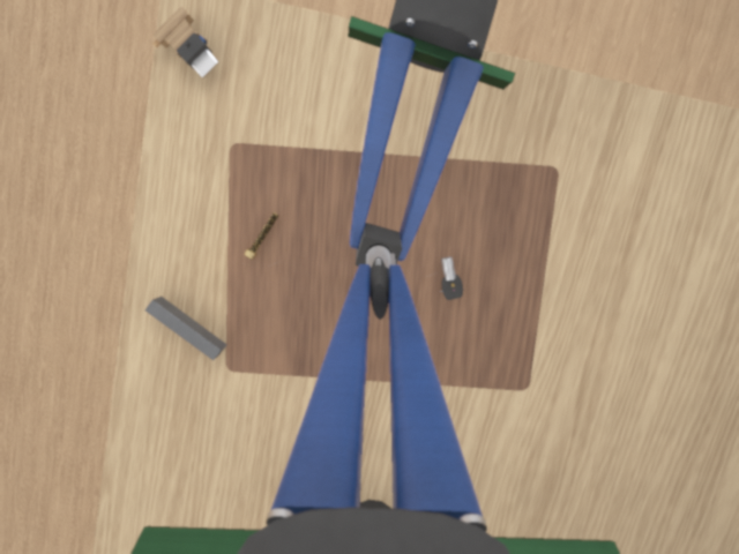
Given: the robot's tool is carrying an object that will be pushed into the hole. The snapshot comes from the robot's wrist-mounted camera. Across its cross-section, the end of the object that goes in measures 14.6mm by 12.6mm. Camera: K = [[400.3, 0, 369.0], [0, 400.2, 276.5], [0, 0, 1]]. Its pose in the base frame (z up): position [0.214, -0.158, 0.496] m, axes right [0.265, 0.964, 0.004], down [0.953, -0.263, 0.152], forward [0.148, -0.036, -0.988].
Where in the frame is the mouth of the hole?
(378, 256)
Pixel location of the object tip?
(378, 256)
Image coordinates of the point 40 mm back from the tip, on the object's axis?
(379, 293)
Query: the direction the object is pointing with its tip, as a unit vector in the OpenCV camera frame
[0.01, -0.44, 0.90]
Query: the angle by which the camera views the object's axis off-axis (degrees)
23°
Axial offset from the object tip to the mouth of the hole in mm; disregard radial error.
10.3 mm
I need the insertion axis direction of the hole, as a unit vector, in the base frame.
[-0.28, 0.09, -0.96]
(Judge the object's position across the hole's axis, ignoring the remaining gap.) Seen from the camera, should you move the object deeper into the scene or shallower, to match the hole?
Deeper
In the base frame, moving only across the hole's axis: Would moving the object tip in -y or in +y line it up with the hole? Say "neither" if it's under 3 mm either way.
neither
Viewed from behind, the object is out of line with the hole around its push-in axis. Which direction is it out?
Counterclockwise
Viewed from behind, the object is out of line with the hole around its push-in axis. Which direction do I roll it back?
Clockwise
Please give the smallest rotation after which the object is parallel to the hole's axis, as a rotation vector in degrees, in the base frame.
[0, 0, 0]
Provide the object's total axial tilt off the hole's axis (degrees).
0°
